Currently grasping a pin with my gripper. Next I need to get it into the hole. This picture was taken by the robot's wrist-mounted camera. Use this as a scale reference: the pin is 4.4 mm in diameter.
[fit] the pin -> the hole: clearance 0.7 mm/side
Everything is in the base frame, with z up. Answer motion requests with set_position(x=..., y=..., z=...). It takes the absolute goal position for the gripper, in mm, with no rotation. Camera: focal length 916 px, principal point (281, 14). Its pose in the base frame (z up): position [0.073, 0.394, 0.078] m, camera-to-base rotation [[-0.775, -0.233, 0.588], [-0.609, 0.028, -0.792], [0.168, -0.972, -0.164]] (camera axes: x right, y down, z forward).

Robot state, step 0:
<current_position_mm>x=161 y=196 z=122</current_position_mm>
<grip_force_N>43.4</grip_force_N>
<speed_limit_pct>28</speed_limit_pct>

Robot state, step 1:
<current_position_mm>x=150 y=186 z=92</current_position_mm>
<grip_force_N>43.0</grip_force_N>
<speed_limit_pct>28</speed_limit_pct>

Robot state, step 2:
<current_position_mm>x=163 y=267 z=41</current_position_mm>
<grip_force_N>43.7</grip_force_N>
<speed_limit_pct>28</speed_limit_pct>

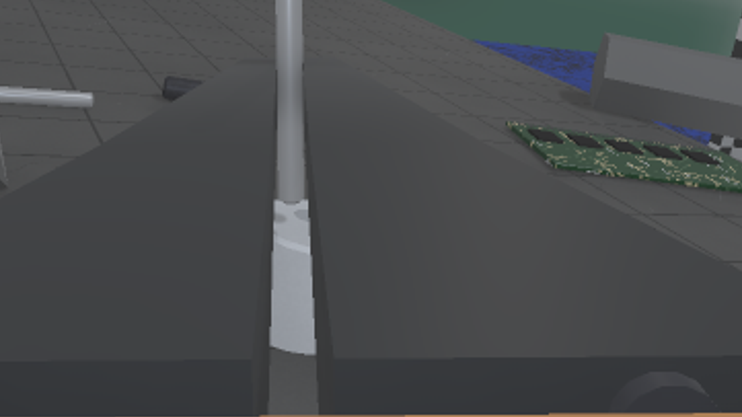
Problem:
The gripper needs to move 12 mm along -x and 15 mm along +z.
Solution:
set_position(x=151, y=267, z=56)
